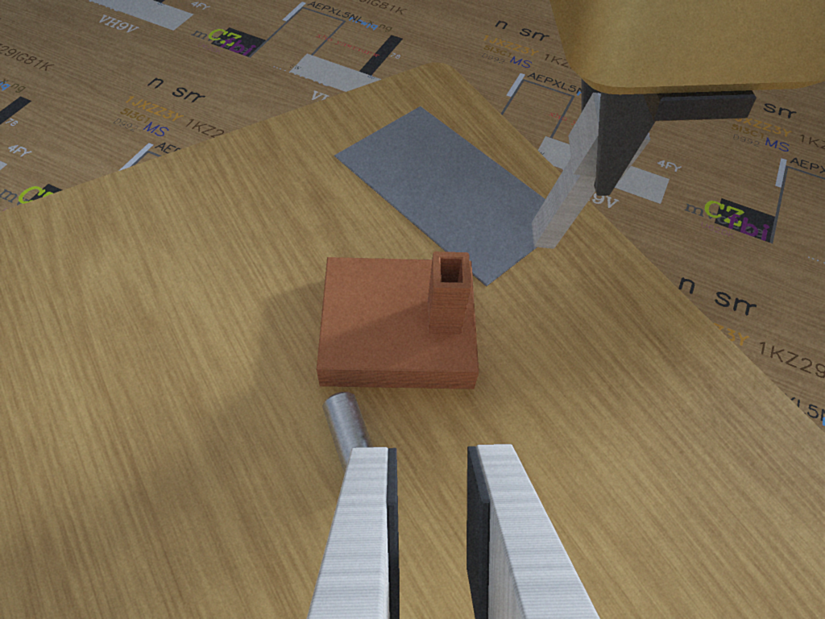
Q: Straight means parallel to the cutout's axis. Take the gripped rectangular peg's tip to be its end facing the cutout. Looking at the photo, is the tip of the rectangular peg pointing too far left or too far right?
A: It's pointing too far left.

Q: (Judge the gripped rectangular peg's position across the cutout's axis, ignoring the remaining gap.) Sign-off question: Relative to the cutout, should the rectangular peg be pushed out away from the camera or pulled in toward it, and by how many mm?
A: In toward the camera, 23 mm

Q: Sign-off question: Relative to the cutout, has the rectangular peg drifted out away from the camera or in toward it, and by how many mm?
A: Out away from the camera, 23 mm

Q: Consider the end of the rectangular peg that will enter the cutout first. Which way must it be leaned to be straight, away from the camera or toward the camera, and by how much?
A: Toward the camera, 5°

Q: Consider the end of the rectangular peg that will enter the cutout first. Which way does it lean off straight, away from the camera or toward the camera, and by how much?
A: Away from the camera, 5°

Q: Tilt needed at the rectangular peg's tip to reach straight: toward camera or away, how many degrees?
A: Toward, 5°

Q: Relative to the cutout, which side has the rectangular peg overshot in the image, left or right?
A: Right

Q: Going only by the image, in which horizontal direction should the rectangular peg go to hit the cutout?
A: Leftward

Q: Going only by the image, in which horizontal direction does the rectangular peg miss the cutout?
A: Rightward
